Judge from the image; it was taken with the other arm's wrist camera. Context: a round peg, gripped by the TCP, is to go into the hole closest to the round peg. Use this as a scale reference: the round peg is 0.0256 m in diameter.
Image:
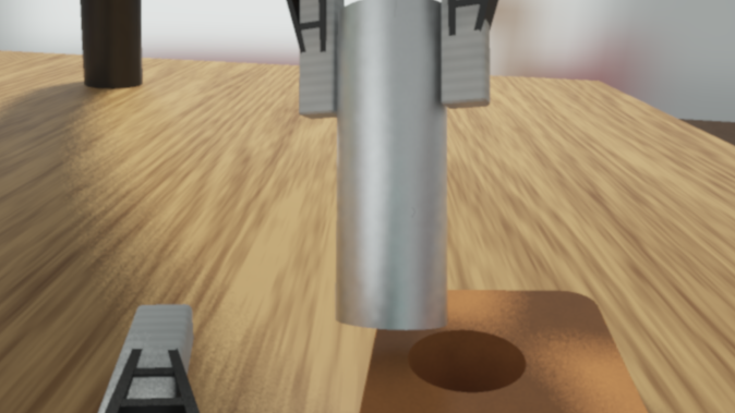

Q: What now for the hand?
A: Swing the round peg's rear end 3° to the left and 21° toward the viewer, pivoting on its tip. Shift the round peg 0.0163 m to the right. Then slide it straight in.
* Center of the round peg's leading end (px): (390, 320)
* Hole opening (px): (465, 358)
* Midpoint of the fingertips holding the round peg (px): (389, 110)
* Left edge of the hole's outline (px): (407, 358)
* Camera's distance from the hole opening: 15.7 cm
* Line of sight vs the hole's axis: 58°
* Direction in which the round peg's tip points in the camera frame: [-0.02, 1.00, -0.06]
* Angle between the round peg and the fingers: 0°
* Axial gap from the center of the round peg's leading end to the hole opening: 0.0096 m
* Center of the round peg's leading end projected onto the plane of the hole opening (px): (393, 357)
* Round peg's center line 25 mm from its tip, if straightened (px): (383, 220)
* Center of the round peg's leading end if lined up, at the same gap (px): (463, 321)
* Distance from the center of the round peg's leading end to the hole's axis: 0.0163 m
